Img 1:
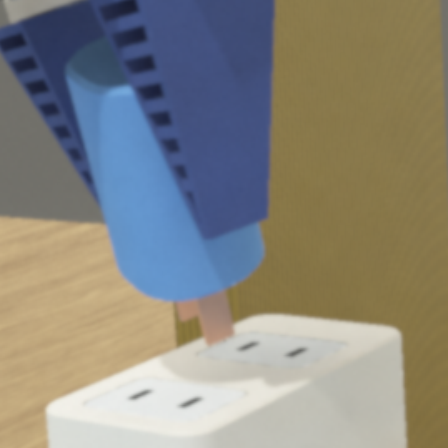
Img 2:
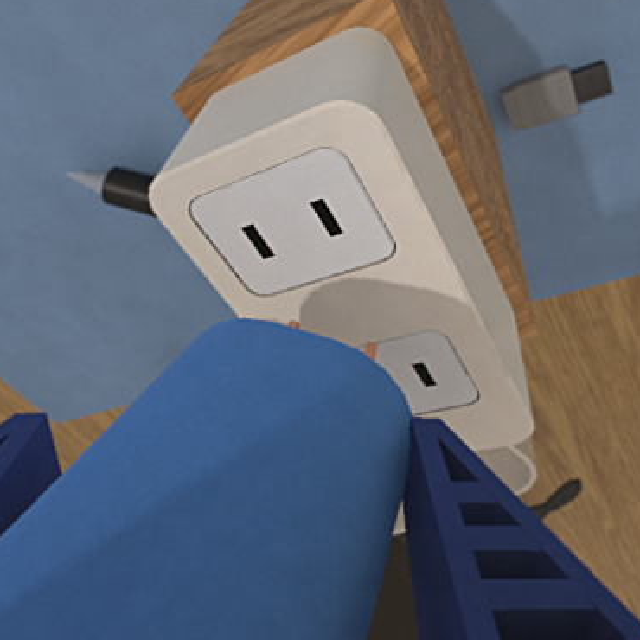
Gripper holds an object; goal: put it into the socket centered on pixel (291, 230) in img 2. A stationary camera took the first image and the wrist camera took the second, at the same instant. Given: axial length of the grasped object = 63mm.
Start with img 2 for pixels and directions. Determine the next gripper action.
Tilt the object's rear end 13° right and 13° away from the camera, pivoting on its leading end. Turn it 31° counterclockwise, as seen from its rear end. Shift the object 10 mm left and 13 mm toward the camera. Then slide it straight in.

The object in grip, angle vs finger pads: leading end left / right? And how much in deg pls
right, 19°
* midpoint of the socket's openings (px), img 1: (165, 398)
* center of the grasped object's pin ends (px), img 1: (207, 327)
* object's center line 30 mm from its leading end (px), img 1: (176, 202)
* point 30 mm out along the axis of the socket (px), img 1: (154, 253)
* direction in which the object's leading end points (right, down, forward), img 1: [0.22, 0.88, 0.42]
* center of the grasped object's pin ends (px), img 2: (331, 347)
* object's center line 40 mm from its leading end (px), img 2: (204, 572)
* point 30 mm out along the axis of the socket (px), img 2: (246, 386)
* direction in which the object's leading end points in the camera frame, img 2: [0.31, -0.35, 0.88]
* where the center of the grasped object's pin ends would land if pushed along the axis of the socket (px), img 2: (339, 299)
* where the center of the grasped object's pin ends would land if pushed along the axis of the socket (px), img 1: (210, 377)

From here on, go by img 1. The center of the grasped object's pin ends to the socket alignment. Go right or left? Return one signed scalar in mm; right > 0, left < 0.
-10

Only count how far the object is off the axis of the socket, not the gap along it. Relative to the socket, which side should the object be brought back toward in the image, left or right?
Left

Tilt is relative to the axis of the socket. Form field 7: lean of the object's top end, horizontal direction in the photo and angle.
Left, 9°

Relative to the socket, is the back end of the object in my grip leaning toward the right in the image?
No

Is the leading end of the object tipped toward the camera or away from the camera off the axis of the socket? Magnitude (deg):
away, 17°
